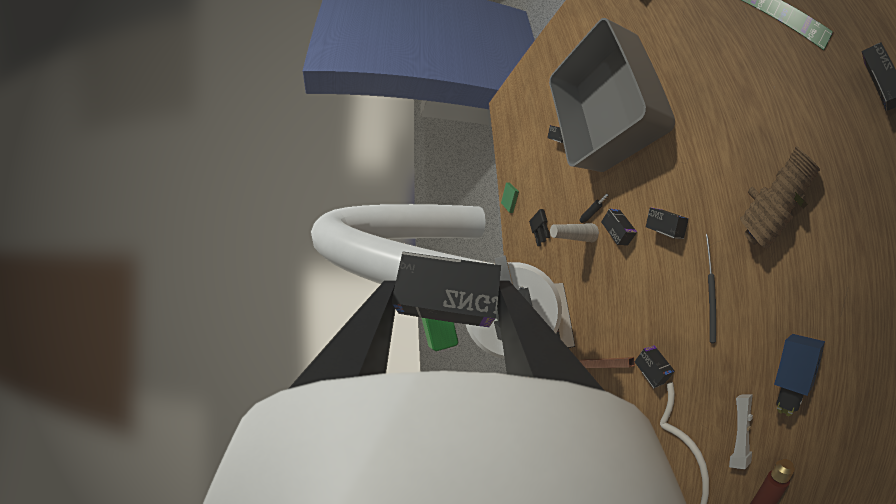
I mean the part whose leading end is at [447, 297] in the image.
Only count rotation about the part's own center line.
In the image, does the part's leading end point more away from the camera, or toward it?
away
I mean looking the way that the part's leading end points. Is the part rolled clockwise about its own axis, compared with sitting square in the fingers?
yes
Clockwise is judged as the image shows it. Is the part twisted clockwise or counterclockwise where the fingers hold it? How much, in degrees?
9° clockwise
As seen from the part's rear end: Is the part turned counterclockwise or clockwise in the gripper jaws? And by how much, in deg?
9° clockwise
